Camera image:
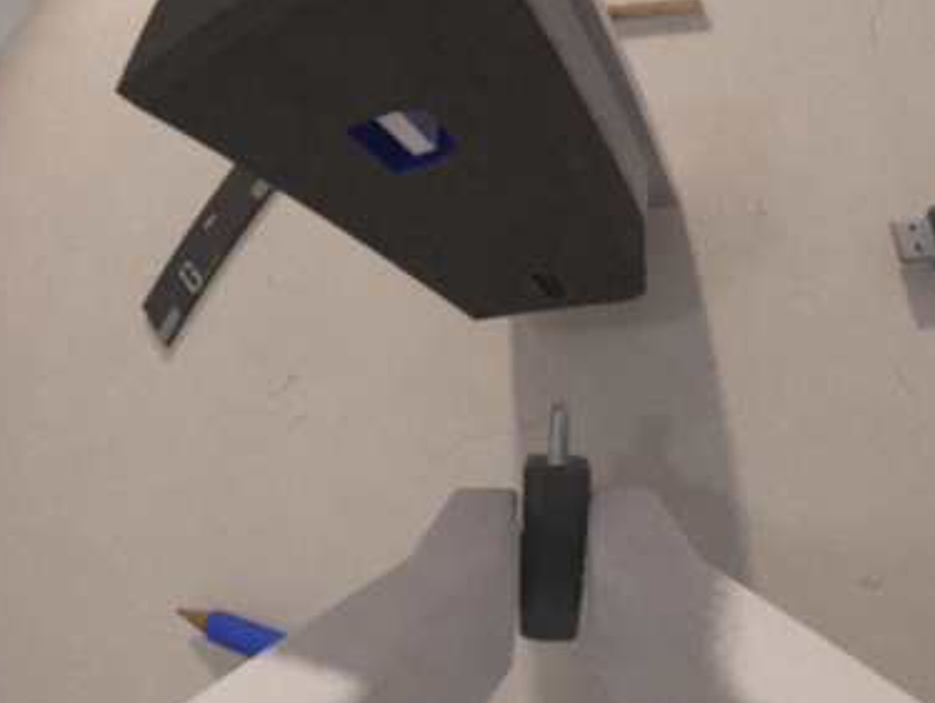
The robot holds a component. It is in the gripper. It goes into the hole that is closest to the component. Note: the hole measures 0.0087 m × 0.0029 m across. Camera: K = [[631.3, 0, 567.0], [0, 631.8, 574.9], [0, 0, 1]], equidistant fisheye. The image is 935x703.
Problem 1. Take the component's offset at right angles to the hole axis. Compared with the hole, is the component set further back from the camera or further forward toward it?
Further forward
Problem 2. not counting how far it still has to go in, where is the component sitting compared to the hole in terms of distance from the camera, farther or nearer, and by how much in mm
nearer, 2 mm
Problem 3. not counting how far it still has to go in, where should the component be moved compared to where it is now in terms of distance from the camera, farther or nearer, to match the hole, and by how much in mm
farther, 2 mm
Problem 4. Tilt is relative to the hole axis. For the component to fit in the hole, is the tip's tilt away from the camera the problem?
No
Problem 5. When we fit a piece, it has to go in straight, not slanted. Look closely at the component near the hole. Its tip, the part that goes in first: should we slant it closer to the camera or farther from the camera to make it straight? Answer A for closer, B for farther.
B
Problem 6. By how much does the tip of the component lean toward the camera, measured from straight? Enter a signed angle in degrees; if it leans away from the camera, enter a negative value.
20°
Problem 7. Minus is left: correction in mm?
-2 mm
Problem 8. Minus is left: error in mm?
2 mm
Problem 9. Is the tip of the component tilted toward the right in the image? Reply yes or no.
yes
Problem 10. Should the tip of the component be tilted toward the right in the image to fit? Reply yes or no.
no
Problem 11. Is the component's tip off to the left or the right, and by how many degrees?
The right, 2°
